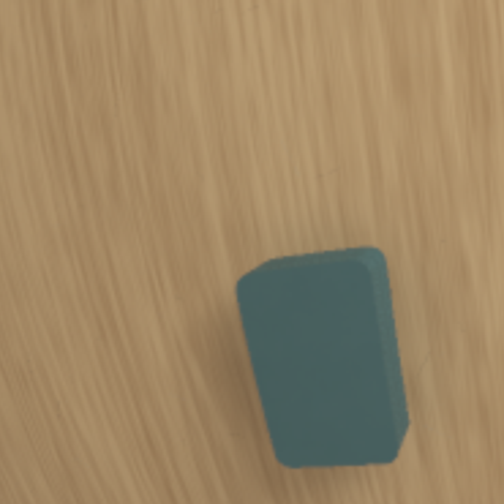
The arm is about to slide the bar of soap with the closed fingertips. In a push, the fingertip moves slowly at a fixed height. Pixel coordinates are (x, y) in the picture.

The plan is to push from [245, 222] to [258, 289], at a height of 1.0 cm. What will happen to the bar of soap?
It slides, and turns counterclockwise by about 5° (seen from above).
